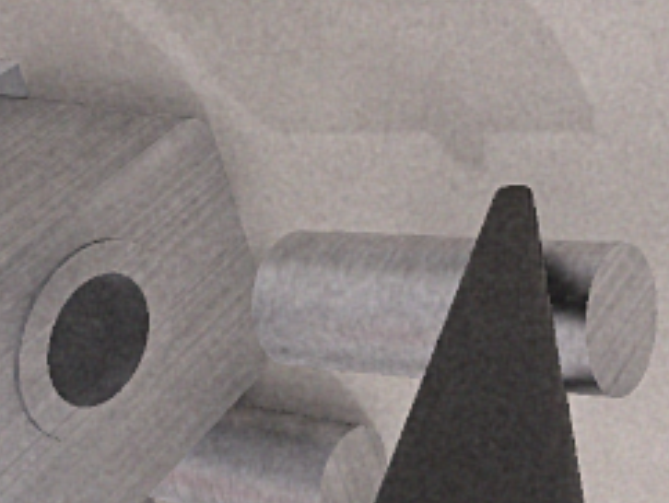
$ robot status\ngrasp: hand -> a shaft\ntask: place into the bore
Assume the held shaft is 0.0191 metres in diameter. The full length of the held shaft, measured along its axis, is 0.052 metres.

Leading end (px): [299, 297]
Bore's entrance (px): [100, 339]
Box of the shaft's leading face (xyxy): [252, 230, 342, 365]
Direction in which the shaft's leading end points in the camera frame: [-0.88, 0.04, 0.47]
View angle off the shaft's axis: 49°
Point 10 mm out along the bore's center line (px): [153, 351]
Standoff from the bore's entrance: 28 mm
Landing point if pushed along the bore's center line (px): [147, 268]
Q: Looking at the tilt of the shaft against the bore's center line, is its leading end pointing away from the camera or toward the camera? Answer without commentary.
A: Away
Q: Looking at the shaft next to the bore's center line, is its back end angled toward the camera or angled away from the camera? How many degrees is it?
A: 5° toward
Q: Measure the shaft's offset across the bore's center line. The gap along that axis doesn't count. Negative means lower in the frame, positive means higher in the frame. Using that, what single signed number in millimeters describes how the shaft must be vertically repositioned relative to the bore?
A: -11 mm
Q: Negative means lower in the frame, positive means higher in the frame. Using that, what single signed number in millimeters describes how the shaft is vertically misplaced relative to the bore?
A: +11 mm
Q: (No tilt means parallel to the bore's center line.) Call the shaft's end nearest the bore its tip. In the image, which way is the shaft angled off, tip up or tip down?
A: Tip down
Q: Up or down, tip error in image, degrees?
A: Down 5°
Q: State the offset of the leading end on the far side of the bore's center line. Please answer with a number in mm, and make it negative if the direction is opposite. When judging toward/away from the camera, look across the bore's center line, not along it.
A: +5
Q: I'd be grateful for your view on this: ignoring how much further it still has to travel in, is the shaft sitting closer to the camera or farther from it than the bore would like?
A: farther
